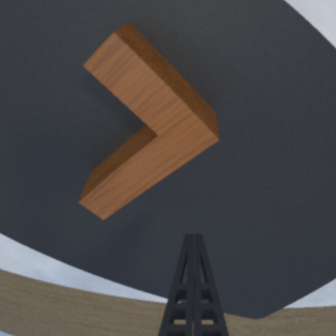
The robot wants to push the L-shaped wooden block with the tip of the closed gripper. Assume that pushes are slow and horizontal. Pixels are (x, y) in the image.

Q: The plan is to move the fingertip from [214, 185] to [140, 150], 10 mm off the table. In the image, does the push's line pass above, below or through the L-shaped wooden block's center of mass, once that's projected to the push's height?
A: Below it

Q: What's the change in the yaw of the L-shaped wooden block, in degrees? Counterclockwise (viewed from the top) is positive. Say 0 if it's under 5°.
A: -19
